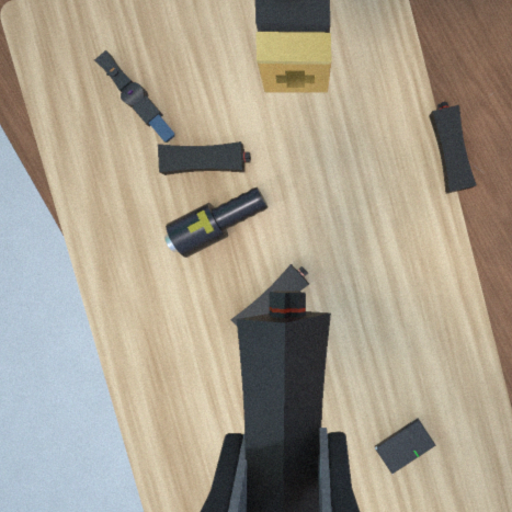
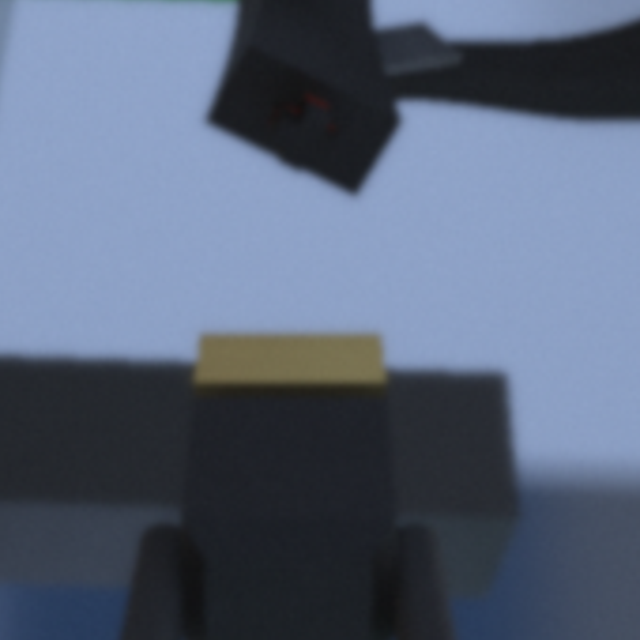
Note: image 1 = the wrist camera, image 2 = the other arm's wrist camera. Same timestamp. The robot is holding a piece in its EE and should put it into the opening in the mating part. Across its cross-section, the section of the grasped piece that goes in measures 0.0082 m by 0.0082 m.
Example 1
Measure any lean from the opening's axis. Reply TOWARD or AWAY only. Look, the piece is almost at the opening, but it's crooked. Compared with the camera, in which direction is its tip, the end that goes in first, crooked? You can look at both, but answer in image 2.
TOWARD

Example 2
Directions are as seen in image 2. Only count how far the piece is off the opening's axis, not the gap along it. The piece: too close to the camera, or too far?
Too far

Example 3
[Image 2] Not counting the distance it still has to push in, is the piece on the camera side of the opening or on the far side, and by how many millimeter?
On the far side, 3 mm.

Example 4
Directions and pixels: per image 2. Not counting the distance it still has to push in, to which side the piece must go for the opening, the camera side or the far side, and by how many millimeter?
To the camera side, 3 mm.

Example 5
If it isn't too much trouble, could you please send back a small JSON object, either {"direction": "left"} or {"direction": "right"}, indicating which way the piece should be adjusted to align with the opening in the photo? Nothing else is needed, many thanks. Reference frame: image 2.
{"direction": "left"}

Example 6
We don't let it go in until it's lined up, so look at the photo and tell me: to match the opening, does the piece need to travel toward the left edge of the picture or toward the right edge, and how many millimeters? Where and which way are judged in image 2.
Toward the left edge, 1 mm

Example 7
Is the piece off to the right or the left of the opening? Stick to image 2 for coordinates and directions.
It's off to the right.
